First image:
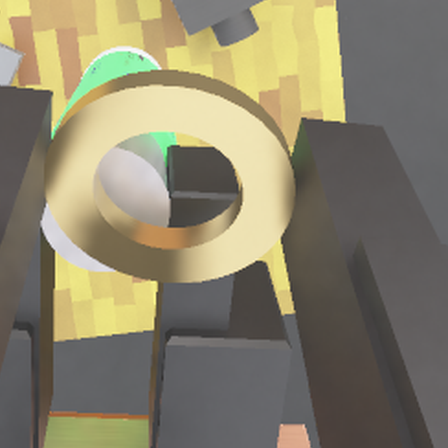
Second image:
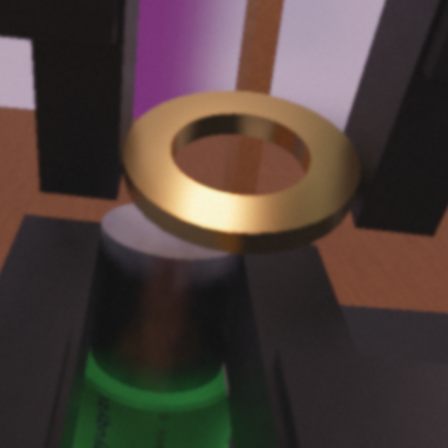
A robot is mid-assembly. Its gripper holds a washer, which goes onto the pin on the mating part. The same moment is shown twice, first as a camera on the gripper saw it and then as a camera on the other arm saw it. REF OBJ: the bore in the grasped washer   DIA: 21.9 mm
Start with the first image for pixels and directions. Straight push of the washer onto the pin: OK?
Not yet. Swing the washer's rear end 5.9° right and 21.4° towards the camera, pivoting on its leading end. Move the washer 1.00 cm left and 0.87 cm away from the camera. Then slide it straight on.

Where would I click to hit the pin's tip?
[104, 210]

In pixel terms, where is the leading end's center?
[169, 173]

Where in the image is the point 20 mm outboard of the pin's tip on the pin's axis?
[95, 266]

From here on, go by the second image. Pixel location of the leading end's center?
[237, 173]

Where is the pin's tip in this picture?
[173, 227]

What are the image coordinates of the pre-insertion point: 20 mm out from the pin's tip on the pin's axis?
[190, 95]

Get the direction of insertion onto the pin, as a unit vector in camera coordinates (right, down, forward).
[-0.11, 0.95, 0.29]

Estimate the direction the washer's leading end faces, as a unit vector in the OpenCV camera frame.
[-0.01, 0.78, 0.62]

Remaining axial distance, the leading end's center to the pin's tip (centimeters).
0.69 cm

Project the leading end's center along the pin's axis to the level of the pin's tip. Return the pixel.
[230, 213]

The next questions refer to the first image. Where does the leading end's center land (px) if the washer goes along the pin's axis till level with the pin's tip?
[167, 160]
